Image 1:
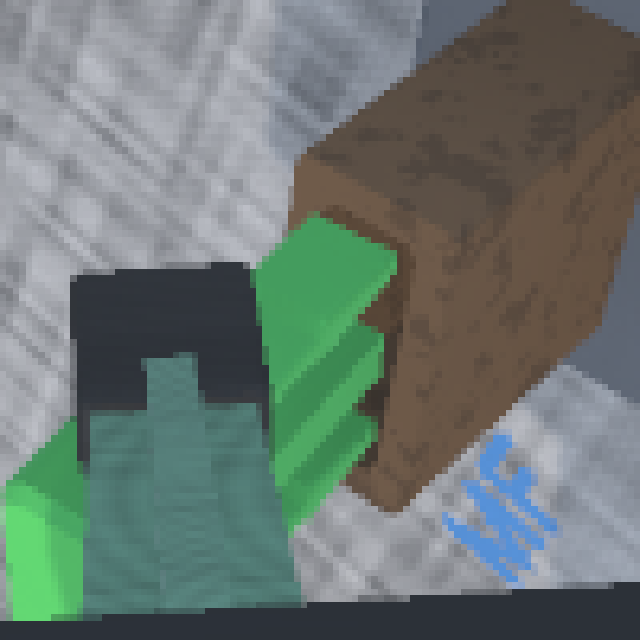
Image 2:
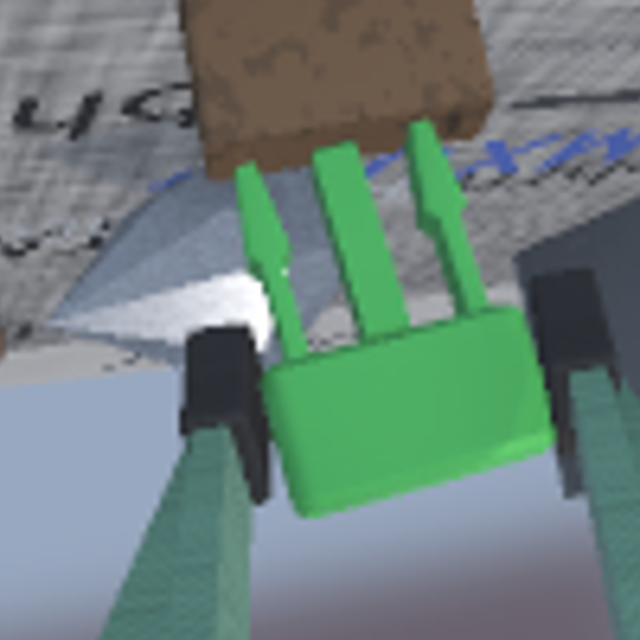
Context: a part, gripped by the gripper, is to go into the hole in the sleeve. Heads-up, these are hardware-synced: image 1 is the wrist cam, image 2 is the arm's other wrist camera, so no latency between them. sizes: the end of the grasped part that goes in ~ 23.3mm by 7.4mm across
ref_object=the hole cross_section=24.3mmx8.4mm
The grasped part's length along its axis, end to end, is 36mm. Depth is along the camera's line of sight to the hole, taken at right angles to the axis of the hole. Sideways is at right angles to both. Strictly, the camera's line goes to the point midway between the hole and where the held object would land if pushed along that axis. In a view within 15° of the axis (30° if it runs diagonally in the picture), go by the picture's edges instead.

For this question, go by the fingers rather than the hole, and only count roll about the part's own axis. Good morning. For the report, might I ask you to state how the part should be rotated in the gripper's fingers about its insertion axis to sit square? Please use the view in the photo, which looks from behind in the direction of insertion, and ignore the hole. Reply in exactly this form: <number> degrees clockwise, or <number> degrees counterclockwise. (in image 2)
10 degrees counterclockwise
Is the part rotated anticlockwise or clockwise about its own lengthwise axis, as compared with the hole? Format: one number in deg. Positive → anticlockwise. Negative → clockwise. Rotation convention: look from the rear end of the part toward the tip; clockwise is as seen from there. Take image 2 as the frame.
1
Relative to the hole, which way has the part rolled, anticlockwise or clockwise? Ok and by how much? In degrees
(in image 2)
1° anticlockwise
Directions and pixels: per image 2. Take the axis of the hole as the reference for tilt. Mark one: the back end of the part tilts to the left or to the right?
right
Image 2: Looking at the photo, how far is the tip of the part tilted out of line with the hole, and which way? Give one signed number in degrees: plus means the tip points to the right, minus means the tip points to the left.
-5°
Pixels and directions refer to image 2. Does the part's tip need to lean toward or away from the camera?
It needs to lean toward the camera.
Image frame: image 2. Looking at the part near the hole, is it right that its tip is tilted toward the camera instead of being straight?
No
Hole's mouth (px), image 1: (349, 343)
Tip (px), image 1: (343, 331)
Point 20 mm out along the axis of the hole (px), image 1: (185, 481)
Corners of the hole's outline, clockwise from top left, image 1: (325, 198), (418, 251), (372, 476), (289, 424)
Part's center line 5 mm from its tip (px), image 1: (308, 370)
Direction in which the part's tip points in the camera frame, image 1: [0.61, -0.60, 0.52]
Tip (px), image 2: (331, 155)
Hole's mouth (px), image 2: (348, 141)
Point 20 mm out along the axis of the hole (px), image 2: (386, 326)
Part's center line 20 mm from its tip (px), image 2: (385, 334)
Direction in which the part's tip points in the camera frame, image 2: [-0.27, -0.92, 0.27]
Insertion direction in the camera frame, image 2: [-0.19, -0.96, 0.21]
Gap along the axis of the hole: 1 mm
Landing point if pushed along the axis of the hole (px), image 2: (329, 145)
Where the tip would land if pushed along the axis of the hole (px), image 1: (353, 323)
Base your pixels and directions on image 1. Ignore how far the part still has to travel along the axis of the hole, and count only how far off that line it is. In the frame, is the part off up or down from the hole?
up
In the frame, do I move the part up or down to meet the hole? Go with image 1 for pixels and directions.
down
